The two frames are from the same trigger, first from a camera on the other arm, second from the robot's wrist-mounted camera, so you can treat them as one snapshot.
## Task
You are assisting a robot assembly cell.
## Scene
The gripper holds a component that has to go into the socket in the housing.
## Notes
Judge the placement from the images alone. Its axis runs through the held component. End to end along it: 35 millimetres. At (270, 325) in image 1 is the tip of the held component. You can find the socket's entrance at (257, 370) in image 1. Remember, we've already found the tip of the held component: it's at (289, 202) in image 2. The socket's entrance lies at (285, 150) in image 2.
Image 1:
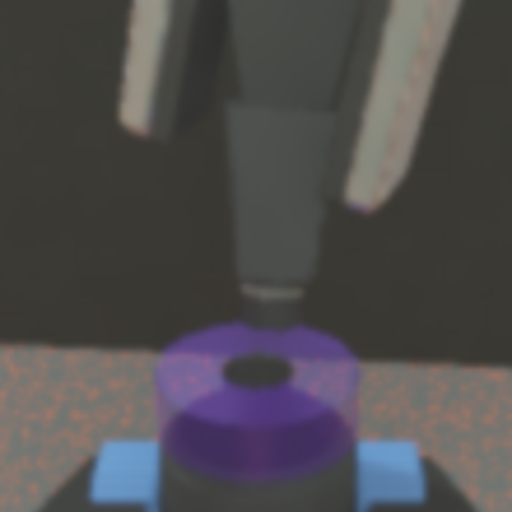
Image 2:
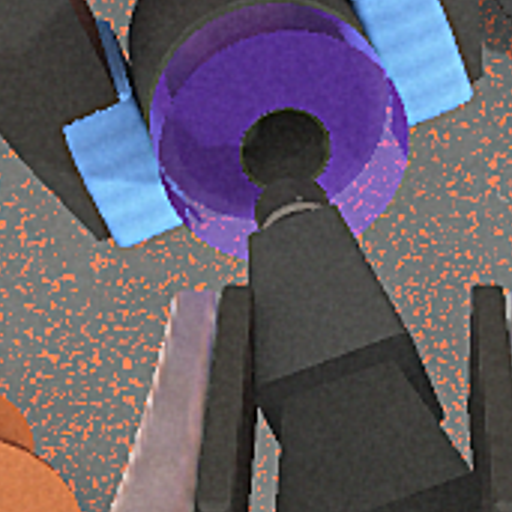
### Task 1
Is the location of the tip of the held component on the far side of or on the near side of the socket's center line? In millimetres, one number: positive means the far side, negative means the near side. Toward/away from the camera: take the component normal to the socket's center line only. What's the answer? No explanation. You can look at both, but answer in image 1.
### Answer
2.4
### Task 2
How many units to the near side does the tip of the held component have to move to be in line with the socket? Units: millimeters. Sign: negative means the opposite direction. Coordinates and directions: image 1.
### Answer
2.4
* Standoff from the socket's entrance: 3.7 mm
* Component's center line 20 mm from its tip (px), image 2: (345, 387)
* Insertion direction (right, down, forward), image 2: [-0.20, -0.51, 0.83]
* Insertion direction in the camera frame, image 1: [0.00, 0.93, 0.36]
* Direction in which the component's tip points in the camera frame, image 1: [-0.07, 0.99, 0.10]
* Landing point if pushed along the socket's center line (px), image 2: (281, 182)
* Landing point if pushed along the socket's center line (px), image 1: (270, 358)
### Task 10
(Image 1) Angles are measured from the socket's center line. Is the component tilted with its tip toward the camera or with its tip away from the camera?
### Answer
It's tilted 15.2° with its tip toward the camera.
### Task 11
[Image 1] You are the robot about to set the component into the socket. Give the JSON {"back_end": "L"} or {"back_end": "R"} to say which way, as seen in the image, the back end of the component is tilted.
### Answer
{"back_end": "R"}
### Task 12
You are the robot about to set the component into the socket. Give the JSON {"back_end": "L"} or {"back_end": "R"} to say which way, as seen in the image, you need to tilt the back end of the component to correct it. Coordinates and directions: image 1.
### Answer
{"back_end": "L"}
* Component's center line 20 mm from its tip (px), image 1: (284, 123)
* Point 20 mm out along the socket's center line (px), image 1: (256, 181)
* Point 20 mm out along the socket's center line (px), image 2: (333, 268)
